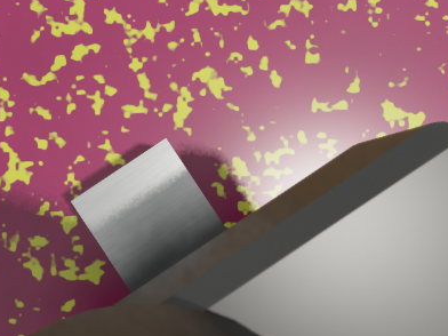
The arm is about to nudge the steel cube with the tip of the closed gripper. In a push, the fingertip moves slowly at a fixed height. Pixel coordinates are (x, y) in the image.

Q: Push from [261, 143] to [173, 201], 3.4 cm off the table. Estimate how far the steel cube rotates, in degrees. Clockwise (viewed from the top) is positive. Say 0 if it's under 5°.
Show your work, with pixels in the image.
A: In the image, it goes mostly left.
The center of mass is at [153, 214].
The push's line passes through the center of mass.
Pushing left, through the center of mass, slides it with almost no turn.
Answer: 0
